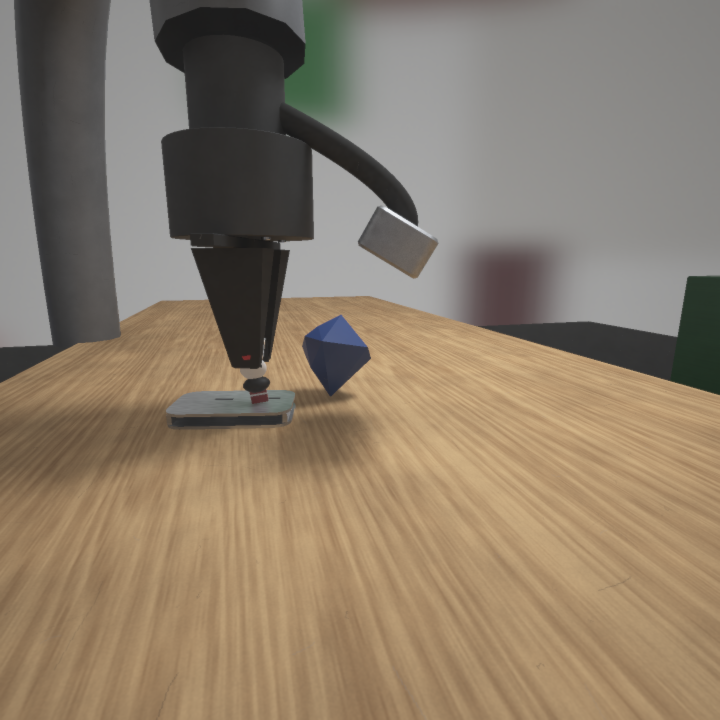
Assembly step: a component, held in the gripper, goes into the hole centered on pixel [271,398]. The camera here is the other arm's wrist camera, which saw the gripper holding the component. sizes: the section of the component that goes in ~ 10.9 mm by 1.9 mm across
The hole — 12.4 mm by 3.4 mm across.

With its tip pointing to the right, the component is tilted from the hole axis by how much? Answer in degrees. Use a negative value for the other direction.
8.1

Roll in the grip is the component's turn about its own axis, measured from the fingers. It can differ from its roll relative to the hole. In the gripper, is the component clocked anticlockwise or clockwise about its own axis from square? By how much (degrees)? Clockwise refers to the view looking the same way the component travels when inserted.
Unclear from this view: probably between 10.0 degrees clockwise and 19.0 degrees anticlockwise. I'd look again from closer, or from another side.

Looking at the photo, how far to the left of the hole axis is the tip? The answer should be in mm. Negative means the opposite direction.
7.1

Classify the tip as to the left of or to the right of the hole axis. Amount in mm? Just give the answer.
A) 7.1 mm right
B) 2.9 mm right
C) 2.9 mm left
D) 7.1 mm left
D

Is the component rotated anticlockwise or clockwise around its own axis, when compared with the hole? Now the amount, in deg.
Unclear from this view: somewhere between 8.0 degrees clockwise and 20.0 degrees anticlockwise. I'd look again from closer, or from another side.

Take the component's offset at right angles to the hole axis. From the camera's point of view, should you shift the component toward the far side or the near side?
The far side

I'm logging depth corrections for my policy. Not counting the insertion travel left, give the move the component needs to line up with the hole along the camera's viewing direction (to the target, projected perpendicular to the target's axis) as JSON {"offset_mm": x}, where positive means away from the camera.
{"offset_mm": 9.2}

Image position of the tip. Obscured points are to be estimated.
(260, 402)

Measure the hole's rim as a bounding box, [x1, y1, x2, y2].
[261, 397, 280, 399]

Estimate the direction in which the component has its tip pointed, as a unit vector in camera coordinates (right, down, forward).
[0.13, 0.95, 0.30]

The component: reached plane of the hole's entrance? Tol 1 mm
yes

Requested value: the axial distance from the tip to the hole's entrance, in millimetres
0.9

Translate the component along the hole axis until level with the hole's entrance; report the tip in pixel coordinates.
(260, 403)
